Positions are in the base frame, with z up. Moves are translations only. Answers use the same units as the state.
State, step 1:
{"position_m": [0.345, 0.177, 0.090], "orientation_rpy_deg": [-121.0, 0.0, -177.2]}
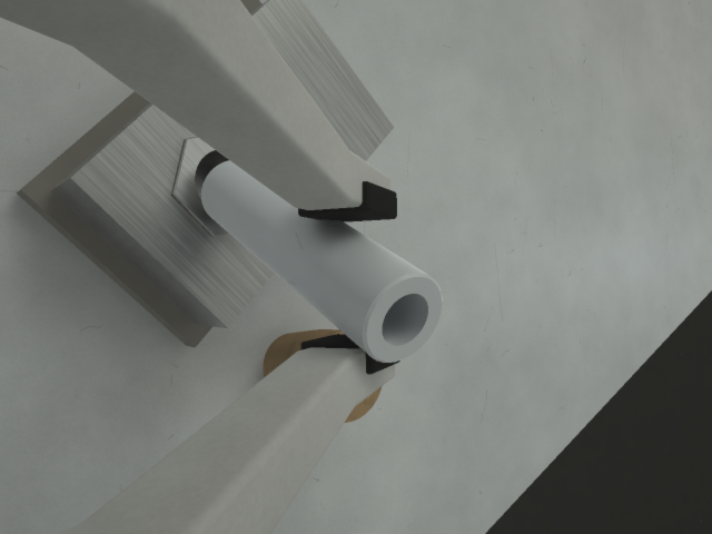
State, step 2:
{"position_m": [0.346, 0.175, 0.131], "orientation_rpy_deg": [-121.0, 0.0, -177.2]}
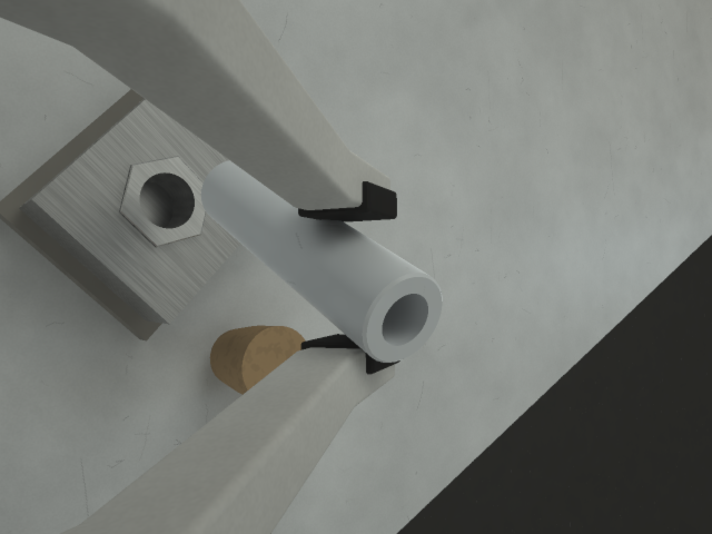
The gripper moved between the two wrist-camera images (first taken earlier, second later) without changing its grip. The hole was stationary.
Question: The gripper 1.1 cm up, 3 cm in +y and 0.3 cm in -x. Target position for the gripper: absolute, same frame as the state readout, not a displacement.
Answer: [0.343, 0.205, 0.142]
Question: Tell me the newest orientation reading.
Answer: [-121.0, 0.0, -177.2]
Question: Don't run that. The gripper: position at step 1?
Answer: [0.345, 0.177, 0.090]
